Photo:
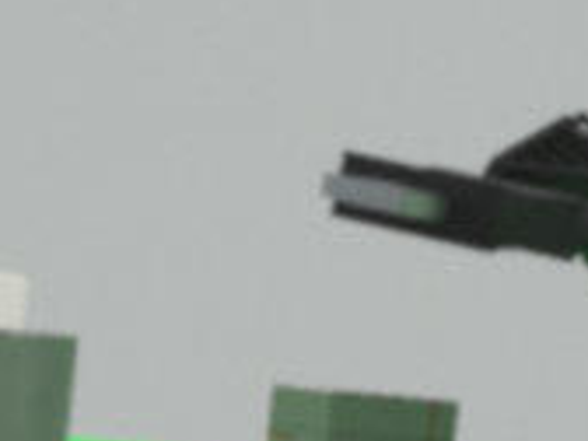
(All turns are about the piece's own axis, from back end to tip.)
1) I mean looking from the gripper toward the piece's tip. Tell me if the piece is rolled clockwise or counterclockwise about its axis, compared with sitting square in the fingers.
clockwise
